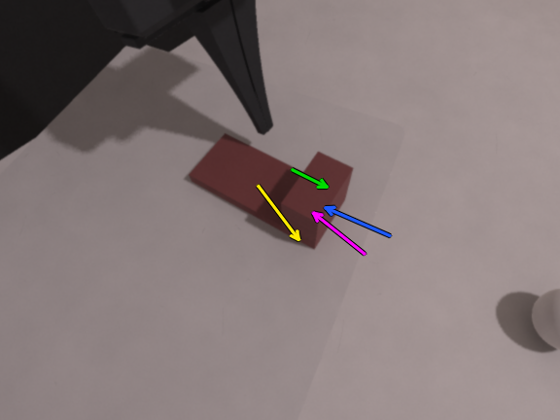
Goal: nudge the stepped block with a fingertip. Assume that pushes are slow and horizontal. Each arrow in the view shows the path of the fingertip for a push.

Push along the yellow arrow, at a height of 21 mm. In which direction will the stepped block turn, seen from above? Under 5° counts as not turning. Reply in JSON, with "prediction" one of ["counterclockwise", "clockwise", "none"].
{"prediction": "counterclockwise"}
